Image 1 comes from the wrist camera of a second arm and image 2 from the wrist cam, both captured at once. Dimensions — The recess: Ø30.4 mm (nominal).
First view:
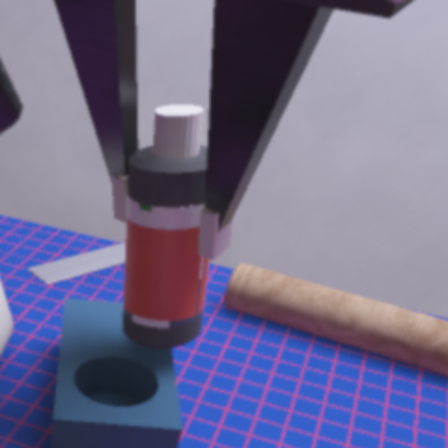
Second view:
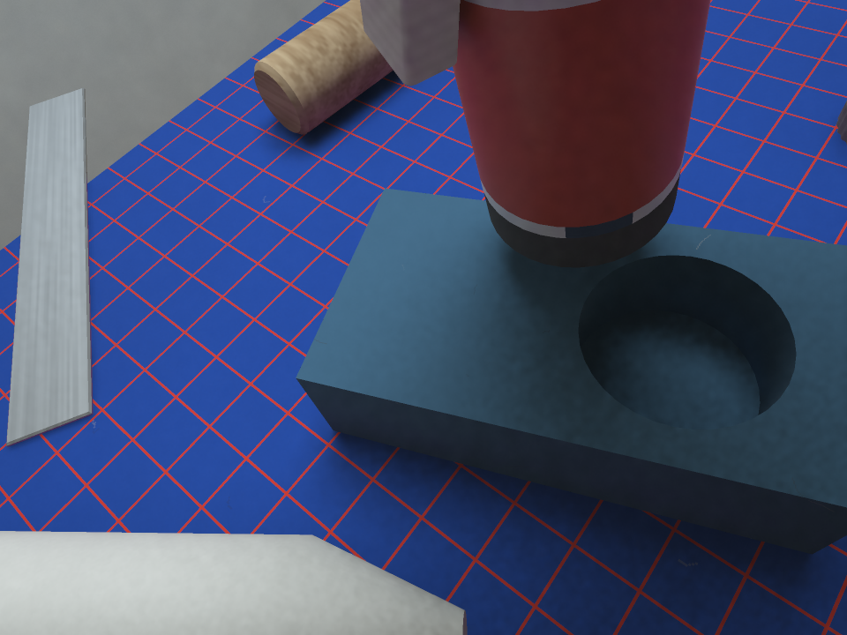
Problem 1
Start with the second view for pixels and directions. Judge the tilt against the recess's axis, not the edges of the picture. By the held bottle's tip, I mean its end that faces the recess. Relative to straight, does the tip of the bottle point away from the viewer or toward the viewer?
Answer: away

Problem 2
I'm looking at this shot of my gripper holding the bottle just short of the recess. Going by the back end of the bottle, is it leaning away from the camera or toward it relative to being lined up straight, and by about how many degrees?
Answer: Toward the camera, 5°

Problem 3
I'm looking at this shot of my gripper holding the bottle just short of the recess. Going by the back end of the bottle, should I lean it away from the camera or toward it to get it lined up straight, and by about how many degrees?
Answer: Away from the camera, 5°

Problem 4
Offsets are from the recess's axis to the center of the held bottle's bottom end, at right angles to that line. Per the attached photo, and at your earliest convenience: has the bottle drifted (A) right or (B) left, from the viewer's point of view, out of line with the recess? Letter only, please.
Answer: B

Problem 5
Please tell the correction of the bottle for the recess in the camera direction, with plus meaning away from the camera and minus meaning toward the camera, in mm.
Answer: -14.8 mm

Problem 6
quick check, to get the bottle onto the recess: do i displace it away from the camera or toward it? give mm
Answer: toward the camera, 14.8 mm

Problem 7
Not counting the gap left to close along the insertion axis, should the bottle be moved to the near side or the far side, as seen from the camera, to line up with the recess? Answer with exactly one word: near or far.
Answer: near

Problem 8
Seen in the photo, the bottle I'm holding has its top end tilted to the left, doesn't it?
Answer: Yes

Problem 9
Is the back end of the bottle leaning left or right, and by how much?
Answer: Left, 4°

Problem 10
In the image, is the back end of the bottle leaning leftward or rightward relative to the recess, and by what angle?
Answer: Leftward, 4°
